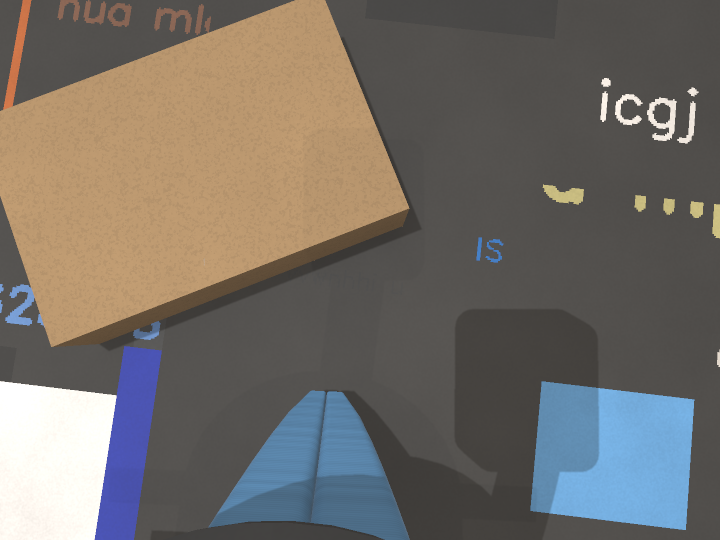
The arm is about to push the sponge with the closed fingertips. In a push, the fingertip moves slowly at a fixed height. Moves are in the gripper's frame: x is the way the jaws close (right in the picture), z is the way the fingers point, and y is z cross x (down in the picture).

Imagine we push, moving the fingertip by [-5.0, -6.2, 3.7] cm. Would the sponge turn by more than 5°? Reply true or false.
true

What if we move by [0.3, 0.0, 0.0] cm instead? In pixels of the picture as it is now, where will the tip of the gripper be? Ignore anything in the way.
[335, 411]
